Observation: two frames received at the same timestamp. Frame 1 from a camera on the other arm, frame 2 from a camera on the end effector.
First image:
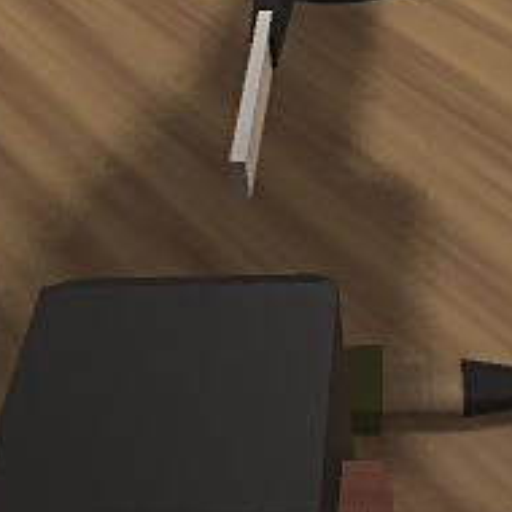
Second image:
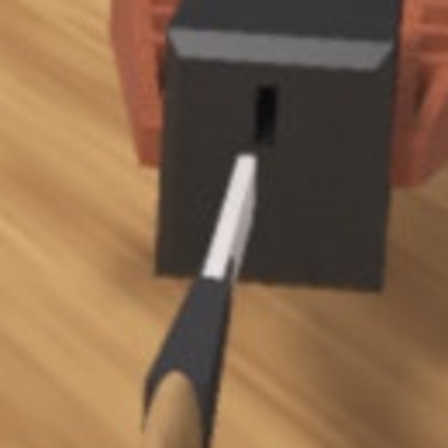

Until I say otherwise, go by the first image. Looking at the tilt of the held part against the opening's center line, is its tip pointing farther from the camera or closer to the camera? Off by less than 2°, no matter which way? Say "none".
none
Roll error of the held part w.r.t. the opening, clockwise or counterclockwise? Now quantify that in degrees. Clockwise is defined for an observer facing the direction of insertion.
0°
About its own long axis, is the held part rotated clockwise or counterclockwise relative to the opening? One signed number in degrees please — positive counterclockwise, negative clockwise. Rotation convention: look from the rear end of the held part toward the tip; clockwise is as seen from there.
0
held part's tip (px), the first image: (240, 179)
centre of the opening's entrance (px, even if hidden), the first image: (214, 316)
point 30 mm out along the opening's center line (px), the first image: (270, 10)
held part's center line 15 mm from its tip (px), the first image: (265, 39)
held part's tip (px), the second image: (246, 185)
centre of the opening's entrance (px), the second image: (265, 116)
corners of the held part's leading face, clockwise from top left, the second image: (239, 155), (255, 156), (252, 215), (236, 213)
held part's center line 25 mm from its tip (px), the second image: (186, 396)
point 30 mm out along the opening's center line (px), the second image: (206, 332)
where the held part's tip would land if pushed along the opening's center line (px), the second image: (265, 116)
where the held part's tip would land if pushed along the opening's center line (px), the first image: (215, 317)
